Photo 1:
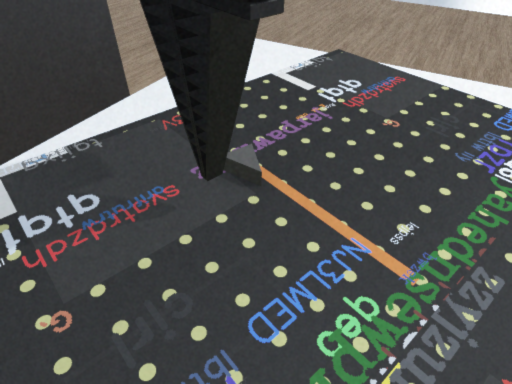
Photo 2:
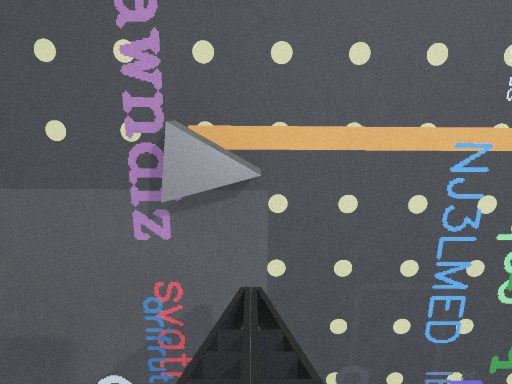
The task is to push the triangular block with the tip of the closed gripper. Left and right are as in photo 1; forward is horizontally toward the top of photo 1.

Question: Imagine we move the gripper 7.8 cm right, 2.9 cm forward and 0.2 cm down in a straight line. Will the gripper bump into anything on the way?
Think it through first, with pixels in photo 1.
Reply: Path of the gripper's tip: (211, 175) to (317, 153)
Height above the table: 3.2 cm to 3.1 cm
Nothing is in the way.
Answer: No.
